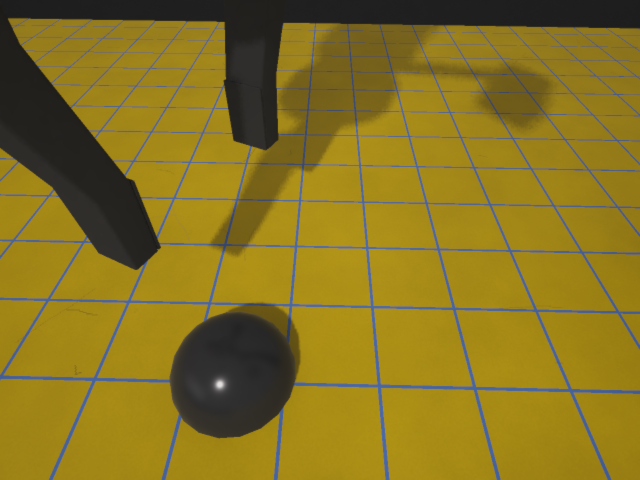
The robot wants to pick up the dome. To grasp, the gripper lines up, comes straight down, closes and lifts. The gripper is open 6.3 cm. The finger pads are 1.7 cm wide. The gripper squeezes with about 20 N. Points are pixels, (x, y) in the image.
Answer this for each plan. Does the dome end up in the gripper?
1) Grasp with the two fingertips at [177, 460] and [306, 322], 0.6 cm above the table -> Yes.
